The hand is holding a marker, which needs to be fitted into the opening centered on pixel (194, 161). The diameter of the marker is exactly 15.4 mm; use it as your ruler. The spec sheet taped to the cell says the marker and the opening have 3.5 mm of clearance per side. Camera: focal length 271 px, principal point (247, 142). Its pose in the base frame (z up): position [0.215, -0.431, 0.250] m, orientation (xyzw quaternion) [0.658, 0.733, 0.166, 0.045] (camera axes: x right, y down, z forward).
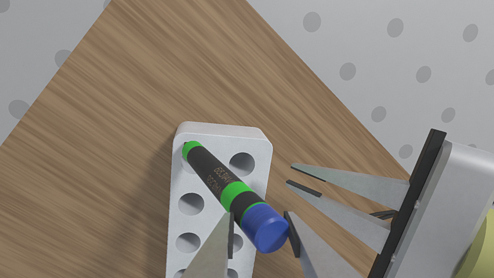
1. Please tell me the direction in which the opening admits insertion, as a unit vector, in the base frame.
[0.00, 0.00, -1.00]

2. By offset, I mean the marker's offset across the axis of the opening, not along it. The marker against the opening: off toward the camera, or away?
toward the camera

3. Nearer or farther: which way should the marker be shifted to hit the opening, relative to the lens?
Farther

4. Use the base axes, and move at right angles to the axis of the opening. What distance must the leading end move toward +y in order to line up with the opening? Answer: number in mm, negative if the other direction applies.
9

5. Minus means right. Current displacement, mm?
10 mm

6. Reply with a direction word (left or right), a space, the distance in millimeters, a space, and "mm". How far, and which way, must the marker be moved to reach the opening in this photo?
right 10 mm

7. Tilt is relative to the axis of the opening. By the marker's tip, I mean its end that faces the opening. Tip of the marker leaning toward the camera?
No

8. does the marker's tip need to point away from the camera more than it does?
no

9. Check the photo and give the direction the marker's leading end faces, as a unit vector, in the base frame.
[0.05, -0.30, -0.95]

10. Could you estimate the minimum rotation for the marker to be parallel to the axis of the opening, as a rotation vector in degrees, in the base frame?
[18, 3, 0]

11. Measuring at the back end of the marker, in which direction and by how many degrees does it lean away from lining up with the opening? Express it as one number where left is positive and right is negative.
-17°

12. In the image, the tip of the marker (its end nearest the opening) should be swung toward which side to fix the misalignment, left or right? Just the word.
right

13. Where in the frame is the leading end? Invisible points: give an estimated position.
(185, 142)

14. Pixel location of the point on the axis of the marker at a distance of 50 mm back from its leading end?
(204, 163)

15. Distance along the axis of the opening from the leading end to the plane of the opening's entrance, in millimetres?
2 mm

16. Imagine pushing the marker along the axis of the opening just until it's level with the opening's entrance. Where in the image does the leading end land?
(185, 142)

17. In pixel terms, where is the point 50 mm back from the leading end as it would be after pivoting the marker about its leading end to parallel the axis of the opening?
(179, 167)
